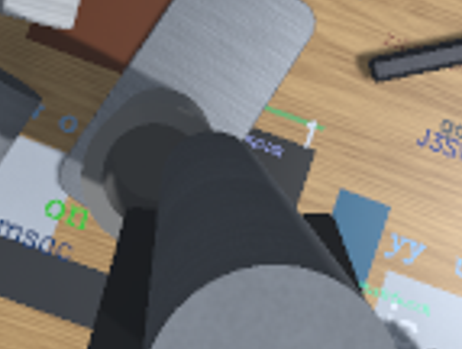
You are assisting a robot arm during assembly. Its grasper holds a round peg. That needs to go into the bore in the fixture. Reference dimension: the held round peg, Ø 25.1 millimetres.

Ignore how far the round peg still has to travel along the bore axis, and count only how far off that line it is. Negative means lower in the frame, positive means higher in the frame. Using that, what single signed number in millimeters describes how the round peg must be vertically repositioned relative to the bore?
+1.6 mm
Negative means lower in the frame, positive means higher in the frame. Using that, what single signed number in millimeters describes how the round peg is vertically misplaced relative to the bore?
-1.6 mm
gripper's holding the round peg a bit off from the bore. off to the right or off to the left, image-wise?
to the right
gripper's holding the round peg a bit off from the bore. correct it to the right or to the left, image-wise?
to the left
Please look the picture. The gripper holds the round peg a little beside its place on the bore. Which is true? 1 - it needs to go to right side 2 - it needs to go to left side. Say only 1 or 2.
2
